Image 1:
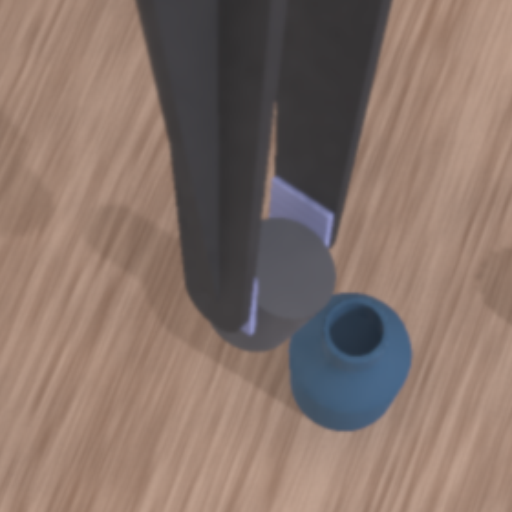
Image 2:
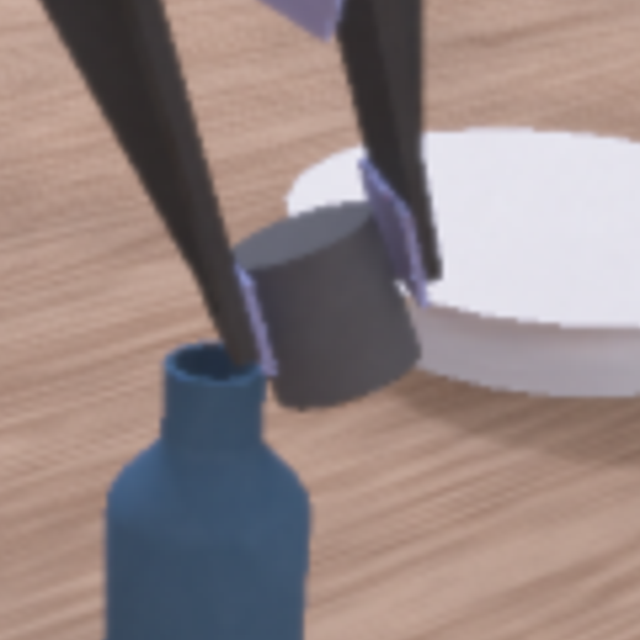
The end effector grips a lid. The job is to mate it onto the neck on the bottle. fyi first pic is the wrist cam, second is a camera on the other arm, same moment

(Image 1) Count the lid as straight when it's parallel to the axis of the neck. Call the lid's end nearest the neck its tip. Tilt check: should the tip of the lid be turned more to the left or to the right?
right

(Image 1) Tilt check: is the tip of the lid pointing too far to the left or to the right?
left
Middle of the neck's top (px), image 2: (215, 361)
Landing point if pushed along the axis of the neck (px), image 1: (251, 312)
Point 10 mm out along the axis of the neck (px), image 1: (359, 316)
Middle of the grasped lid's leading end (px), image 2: (349, 376)
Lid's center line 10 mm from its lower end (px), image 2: (321, 301)
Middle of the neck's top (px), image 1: (356, 329)

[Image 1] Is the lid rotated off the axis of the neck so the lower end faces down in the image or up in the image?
Down
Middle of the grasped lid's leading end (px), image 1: (250, 306)
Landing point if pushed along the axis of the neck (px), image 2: (346, 411)

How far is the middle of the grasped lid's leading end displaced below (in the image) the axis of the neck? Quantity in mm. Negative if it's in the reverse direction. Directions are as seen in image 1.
-3
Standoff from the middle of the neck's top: 5 mm

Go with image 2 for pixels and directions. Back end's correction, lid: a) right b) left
a

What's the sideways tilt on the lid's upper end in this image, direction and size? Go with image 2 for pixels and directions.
Left, 22.8°

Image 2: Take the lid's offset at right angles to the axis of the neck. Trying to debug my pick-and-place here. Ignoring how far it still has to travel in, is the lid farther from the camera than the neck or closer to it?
Closer

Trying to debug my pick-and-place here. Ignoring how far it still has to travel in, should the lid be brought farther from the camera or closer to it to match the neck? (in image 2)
Farther
